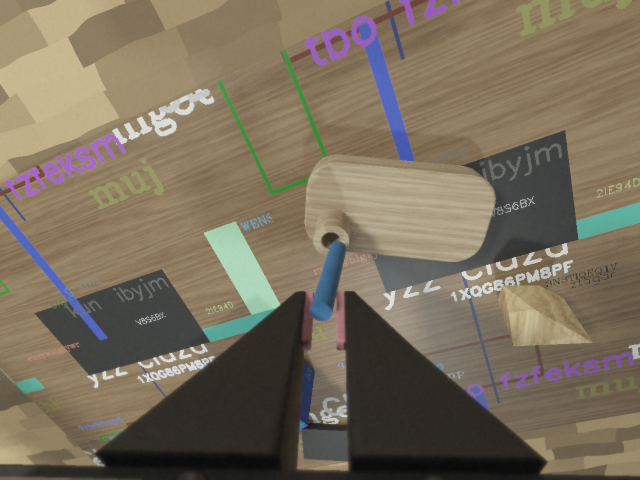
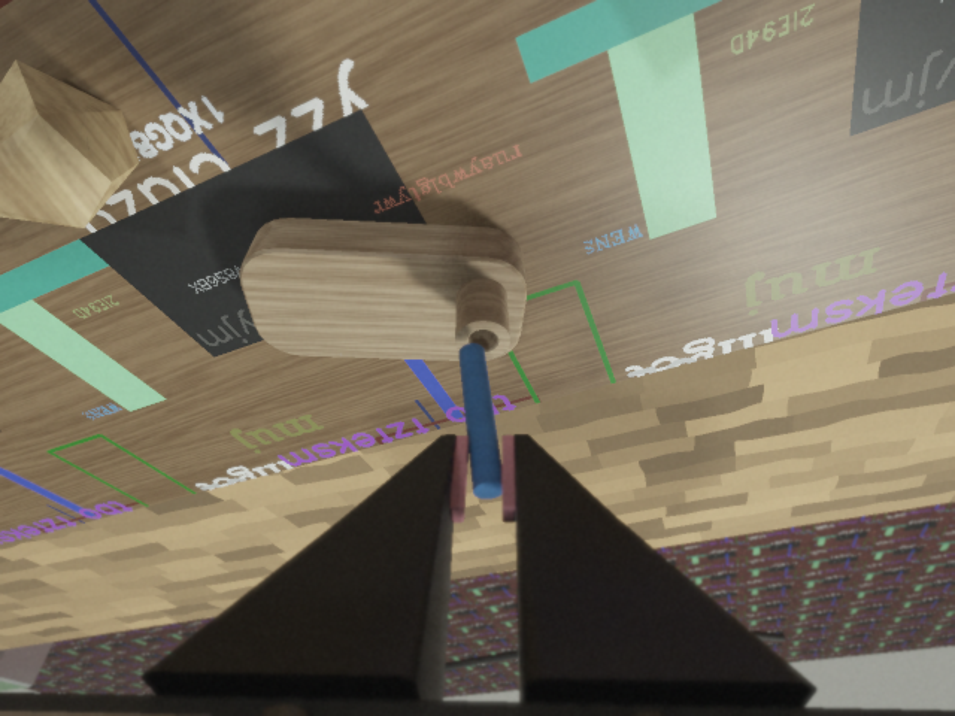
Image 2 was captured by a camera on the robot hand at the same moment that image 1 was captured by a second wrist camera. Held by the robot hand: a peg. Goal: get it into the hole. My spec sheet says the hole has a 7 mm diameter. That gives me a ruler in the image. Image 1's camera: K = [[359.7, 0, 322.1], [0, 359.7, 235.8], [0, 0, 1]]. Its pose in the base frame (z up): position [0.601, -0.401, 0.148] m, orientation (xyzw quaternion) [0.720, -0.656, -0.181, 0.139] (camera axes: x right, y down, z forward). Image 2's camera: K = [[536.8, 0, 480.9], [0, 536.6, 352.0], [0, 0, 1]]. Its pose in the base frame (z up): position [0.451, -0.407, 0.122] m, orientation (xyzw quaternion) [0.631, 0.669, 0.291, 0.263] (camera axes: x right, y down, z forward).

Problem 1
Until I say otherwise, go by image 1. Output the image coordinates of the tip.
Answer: x=338, y=248
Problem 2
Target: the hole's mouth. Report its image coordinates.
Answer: x=331, y=241
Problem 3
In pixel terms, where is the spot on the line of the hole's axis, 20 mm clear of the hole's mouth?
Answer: x=327, y=269
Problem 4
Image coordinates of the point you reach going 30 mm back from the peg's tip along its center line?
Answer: x=324, y=298
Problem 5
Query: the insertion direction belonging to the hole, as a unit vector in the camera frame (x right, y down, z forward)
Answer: [0.08, -0.44, 0.90]
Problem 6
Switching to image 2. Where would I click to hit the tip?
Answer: x=471, y=352
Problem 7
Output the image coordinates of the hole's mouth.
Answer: x=482, y=341
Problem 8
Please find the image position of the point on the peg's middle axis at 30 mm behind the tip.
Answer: x=485, y=462
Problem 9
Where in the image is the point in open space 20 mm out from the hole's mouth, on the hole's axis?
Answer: x=484, y=407
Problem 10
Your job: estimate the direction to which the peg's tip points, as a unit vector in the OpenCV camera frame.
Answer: [-0.10, -0.71, 0.69]
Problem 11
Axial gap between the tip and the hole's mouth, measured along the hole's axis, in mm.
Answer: 4.3 mm
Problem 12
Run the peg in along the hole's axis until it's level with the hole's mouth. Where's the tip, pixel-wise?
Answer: x=471, y=339
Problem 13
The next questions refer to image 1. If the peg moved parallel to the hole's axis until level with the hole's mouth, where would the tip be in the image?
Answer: x=338, y=243
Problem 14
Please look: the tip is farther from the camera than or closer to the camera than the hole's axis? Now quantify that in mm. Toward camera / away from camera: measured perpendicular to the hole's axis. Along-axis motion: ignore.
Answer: Farther, 0.4 mm
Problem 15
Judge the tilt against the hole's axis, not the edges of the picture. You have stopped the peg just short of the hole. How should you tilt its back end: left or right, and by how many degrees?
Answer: Right, 5°
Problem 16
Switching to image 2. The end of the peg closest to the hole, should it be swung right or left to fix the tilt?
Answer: It should be swung right.
